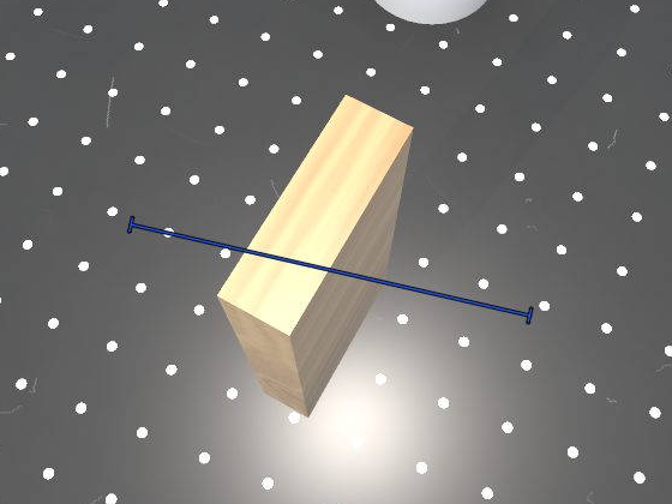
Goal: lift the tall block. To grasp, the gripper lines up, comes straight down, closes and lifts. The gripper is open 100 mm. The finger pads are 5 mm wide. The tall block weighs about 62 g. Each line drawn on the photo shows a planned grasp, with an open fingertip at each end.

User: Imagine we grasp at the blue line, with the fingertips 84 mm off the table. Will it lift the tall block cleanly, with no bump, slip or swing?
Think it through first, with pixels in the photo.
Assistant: Open fingertips: (130, 224) and (529, 315)
Way in: clear.
The fingers overlap it by 29 mm from their tips.
Width at the pads: 18 mm
Once gripped, the pads press on it about 10° from head-on.
Weight: about 62 g
Center of mass: (323, 288), 3 mm horizontally from the middle of where it's gripped
The pads can hold that.
Answer: Yes
